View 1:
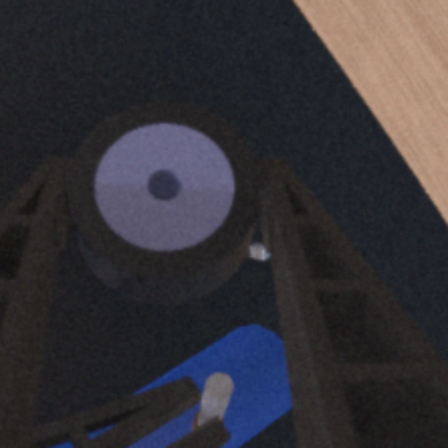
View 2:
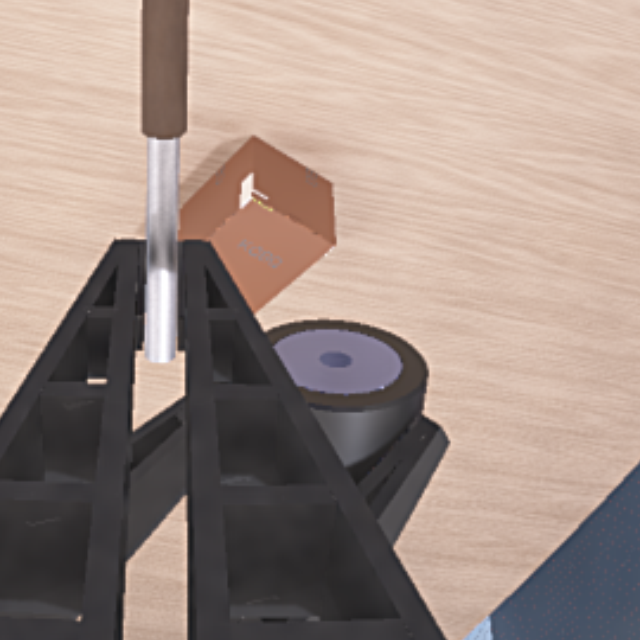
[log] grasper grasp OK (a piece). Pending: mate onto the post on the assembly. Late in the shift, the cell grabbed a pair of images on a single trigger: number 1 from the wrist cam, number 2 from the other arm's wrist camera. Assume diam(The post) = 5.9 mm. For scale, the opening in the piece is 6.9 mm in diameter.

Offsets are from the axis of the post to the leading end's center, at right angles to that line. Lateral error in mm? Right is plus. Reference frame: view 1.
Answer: -15 mm

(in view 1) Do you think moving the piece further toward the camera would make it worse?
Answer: No

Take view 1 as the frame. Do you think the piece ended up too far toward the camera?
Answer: No
